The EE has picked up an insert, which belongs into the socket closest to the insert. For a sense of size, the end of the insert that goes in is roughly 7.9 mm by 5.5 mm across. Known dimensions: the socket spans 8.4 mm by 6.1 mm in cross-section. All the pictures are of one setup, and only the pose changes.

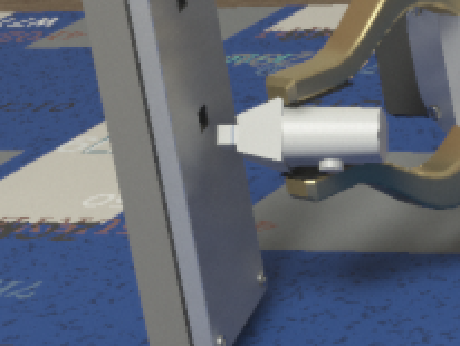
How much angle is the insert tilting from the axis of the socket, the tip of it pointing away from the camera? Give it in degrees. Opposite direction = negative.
-3.9

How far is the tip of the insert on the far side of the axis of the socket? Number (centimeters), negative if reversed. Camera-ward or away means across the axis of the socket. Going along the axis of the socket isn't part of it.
0.67

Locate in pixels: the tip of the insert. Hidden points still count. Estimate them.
(220, 137)

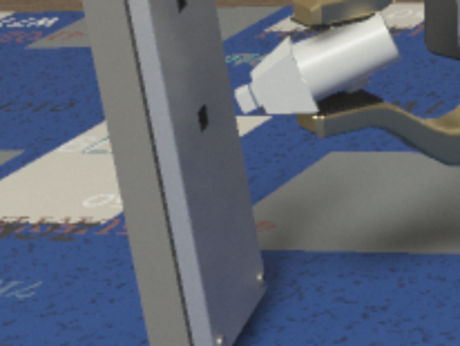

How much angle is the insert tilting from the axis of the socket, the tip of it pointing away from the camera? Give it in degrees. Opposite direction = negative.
-10.1

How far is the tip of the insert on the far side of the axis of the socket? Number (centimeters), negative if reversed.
0.19

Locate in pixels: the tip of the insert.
(239, 101)

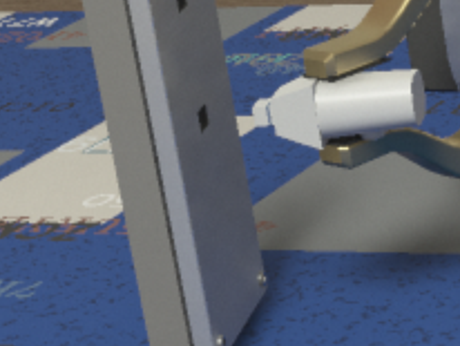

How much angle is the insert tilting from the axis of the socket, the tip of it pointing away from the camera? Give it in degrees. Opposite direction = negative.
0.0

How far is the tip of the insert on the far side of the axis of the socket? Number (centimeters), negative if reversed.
0.00

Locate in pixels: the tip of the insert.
(256, 113)

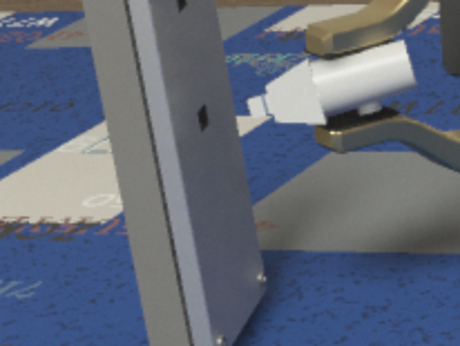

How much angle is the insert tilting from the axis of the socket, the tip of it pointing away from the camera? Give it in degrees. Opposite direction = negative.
-10.7

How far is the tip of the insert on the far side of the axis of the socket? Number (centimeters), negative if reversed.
-0.03

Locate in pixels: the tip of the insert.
(250, 109)

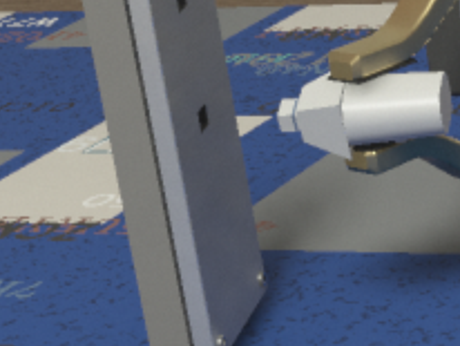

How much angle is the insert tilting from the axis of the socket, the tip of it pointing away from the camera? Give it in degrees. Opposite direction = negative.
-0.3

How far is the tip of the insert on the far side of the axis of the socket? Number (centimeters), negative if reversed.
-0.55

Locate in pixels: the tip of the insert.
(281, 116)

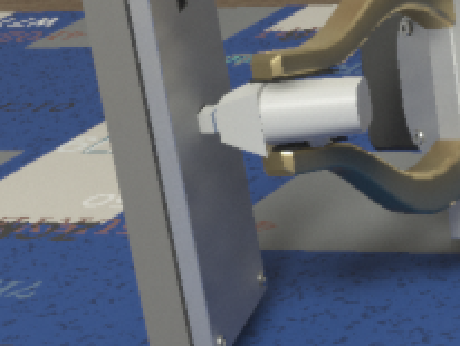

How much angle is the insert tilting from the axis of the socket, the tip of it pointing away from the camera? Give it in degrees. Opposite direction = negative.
-0.1

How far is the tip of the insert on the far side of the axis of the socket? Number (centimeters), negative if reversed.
-0.16

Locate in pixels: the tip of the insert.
(202, 119)

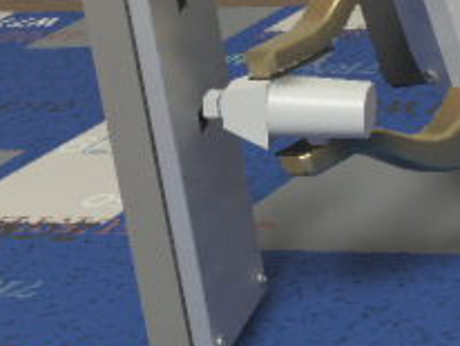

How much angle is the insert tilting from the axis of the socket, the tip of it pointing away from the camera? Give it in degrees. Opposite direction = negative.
-2.3

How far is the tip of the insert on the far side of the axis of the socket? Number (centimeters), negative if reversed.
-0.05

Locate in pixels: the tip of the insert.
(206, 102)

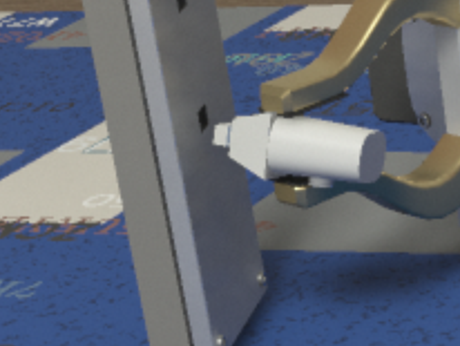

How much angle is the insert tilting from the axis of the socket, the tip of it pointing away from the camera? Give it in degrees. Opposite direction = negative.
10.3

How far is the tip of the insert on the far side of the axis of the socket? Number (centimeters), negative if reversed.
-0.16

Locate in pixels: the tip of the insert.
(220, 133)
